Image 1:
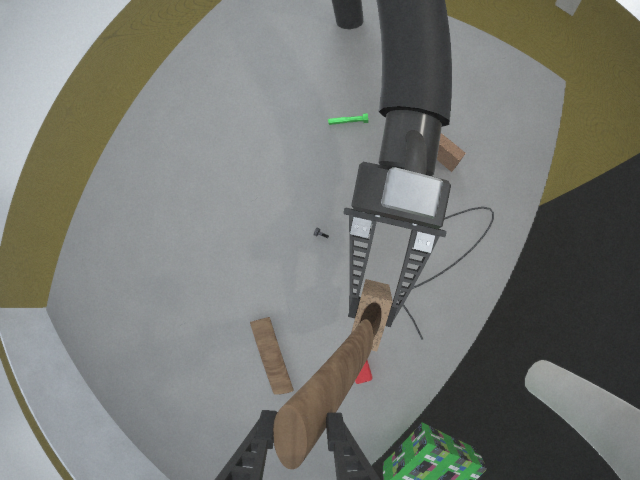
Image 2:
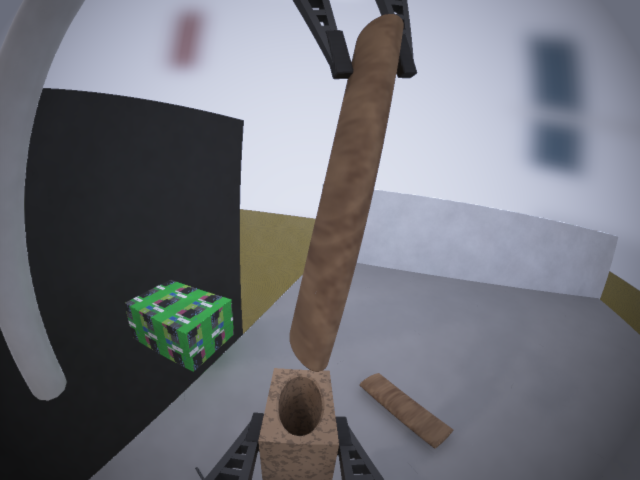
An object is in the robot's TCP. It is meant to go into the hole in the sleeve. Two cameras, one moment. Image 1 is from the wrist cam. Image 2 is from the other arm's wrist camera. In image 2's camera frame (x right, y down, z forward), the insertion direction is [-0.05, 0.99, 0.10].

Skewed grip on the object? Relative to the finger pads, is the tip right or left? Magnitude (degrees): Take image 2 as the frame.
24° left
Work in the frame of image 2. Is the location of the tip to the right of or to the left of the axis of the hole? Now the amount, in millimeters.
2.0 mm right
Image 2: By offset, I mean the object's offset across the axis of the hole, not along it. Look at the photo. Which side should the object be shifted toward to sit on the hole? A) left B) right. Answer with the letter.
A
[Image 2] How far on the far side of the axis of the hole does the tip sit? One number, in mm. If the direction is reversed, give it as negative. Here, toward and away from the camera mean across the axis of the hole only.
7.7
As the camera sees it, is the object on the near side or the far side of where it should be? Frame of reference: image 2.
the far side
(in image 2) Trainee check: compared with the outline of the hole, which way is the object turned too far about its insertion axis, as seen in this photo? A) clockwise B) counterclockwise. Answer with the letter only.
B
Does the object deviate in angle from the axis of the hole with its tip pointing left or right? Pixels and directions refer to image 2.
Left
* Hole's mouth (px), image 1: (369, 323)
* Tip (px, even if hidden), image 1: (364, 340)
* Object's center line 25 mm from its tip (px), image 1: (357, 350)
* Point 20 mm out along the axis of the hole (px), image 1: (369, 331)
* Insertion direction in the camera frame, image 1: [0.24, -0.03, 0.97]
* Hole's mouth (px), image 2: (300, 401)
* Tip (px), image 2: (307, 346)
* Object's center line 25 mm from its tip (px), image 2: (320, 294)
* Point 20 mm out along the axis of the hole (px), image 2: (302, 365)
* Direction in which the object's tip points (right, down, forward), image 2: [-0.22, 0.97, 0.11]
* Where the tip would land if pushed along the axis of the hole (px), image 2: (305, 391)
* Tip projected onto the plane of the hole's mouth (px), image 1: (365, 330)
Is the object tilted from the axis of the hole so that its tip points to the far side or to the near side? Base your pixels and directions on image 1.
Far side
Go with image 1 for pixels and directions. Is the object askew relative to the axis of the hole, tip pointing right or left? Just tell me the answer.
Right
